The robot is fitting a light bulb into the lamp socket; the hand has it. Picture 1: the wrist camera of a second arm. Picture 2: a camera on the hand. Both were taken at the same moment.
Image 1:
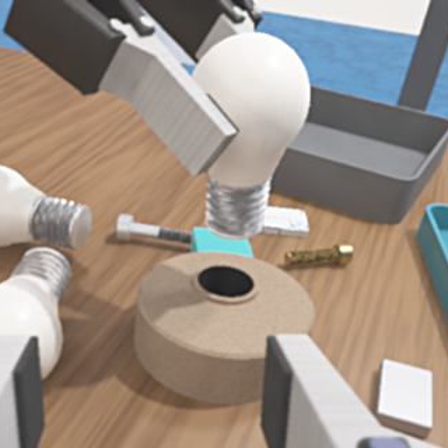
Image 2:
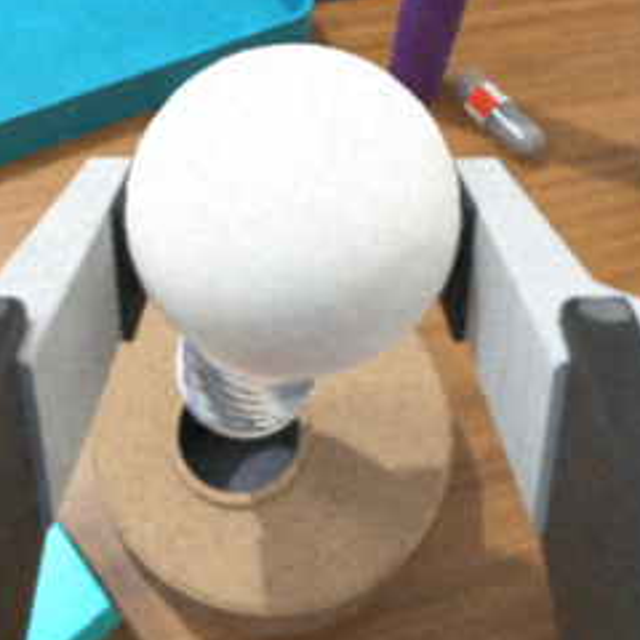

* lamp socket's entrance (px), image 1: [225, 281]
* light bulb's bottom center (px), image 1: [234, 224]
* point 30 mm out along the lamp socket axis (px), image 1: [235, 224]
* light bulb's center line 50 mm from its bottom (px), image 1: [245, 112]
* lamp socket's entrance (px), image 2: [238, 429]
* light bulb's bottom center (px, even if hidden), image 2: [244, 373]
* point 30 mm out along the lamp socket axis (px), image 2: [239, 372]
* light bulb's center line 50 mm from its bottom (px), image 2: [287, 228]
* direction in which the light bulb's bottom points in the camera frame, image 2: [-0.17, 0.62, 0.77]
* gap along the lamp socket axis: 30.2 mm
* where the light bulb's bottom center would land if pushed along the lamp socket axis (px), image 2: [242, 431]
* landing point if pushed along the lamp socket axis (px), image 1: [224, 281]

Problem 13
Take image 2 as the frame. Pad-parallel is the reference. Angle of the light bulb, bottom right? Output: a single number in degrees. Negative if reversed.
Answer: -10

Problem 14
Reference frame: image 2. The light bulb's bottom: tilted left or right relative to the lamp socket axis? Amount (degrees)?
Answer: left, 7 degrees

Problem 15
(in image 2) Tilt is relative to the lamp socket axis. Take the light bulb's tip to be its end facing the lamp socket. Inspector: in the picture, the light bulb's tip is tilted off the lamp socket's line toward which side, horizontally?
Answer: Left

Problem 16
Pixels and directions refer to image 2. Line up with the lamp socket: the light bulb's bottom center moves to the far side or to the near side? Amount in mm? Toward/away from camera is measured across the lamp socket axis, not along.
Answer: far side, 0.3 mm
